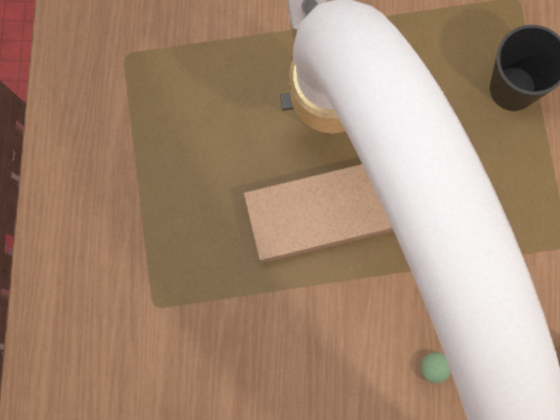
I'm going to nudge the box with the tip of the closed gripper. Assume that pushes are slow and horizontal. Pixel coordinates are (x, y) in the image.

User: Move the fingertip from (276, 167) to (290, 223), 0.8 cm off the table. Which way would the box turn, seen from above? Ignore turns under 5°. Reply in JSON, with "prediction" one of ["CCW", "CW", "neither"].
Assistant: {"prediction": "CCW"}
